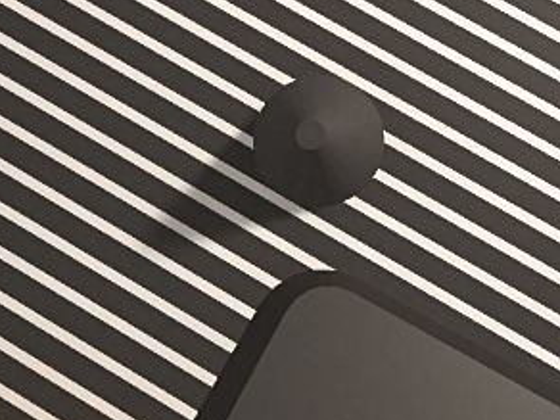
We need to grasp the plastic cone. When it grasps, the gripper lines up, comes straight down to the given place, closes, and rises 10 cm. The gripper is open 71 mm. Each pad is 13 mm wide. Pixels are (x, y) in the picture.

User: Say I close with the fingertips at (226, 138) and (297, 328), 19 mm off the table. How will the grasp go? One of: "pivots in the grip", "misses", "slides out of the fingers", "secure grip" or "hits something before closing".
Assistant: misses
